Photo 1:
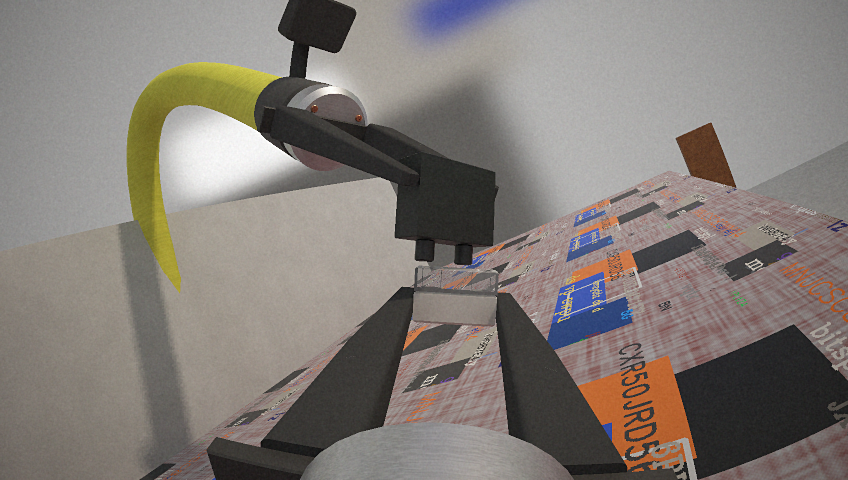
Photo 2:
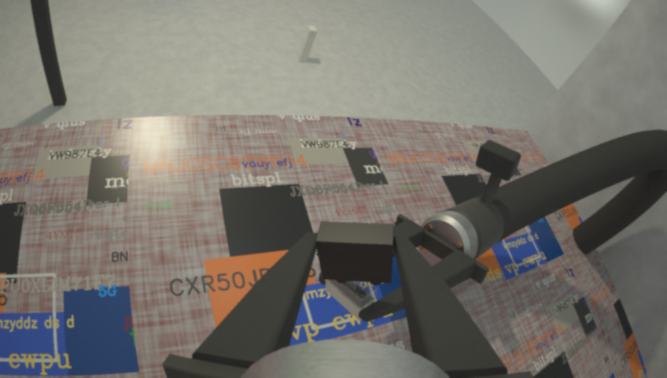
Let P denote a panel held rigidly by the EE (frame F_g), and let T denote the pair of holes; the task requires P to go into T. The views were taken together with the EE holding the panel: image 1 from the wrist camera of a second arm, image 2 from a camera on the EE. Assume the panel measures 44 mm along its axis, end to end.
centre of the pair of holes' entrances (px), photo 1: (457, 268)
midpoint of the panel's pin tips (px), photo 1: (444, 263)
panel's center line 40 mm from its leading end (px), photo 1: (448, 174)
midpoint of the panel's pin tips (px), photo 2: (358, 279)
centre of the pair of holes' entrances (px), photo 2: (350, 278)
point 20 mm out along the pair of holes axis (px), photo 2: (351, 257)
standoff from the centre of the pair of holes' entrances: 2.4 mm
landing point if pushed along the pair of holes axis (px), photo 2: (358, 282)
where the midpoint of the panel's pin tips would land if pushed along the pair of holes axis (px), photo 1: (444, 268)
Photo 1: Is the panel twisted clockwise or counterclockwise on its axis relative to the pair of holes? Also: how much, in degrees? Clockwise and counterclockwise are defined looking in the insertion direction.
counterclockwise, 40 deg
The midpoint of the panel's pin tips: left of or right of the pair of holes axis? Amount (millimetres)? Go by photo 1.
left, 5.8 mm
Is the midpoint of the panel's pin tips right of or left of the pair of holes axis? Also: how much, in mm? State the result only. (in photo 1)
left, 5.8 mm
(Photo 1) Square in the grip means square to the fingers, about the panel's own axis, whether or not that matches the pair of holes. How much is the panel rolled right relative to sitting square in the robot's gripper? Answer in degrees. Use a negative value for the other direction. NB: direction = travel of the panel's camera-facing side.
-5
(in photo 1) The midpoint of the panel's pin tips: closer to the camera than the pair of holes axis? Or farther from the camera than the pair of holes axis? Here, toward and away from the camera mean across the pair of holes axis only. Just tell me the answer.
closer
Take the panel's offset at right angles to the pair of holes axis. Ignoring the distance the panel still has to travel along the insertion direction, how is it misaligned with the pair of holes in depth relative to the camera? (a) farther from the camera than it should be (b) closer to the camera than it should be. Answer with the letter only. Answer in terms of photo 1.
b
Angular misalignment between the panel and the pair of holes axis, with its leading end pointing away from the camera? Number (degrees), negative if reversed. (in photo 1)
-7
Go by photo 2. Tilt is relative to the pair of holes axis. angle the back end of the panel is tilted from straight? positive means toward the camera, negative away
+5°
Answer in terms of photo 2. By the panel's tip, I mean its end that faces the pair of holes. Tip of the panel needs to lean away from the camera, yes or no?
No
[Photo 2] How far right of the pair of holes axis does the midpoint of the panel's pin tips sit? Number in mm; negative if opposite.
5.4
